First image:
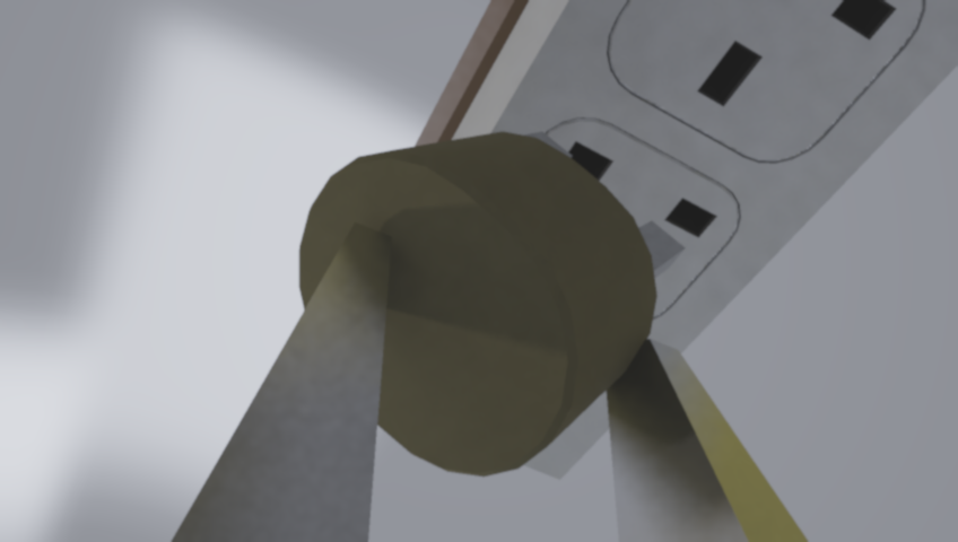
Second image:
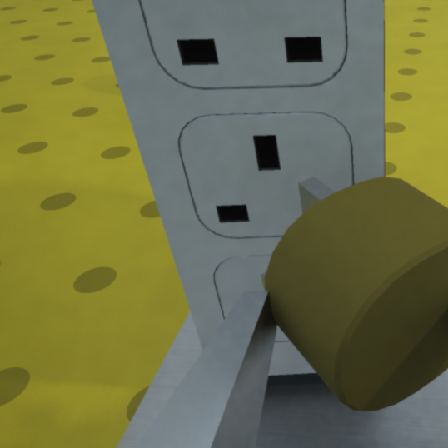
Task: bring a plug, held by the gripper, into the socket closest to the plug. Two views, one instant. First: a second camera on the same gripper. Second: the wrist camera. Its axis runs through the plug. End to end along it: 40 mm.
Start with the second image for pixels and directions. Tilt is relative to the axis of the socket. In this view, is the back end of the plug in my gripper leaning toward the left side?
No

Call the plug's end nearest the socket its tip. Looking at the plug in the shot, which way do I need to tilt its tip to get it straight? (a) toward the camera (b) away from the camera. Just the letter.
a

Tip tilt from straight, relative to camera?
9° away from the camera.

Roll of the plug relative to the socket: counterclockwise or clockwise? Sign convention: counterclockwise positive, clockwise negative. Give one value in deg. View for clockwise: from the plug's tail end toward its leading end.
1

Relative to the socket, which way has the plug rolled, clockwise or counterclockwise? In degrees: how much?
1° counterclockwise

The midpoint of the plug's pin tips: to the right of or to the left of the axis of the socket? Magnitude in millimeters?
10.5 mm right

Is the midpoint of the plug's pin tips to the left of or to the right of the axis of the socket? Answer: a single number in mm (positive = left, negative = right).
-10.5
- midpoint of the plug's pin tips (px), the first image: x=572, y=243
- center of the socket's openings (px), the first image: x=609, y=231
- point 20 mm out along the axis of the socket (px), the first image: x=621, y=298
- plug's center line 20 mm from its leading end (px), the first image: x=508, y=274
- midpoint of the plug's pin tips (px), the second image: x=310, y=221
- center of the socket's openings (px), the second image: x=271, y=180
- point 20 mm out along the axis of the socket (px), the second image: x=260, y=228
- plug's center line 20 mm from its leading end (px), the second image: x=362, y=267
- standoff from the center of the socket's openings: 15.0 mm
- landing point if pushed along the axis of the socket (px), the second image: x=313, y=187
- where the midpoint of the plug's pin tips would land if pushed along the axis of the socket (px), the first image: x=568, y=196

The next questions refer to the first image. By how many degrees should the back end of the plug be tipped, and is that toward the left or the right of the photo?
26°, toward the right.

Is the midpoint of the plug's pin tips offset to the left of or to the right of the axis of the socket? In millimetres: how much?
6.3 mm left
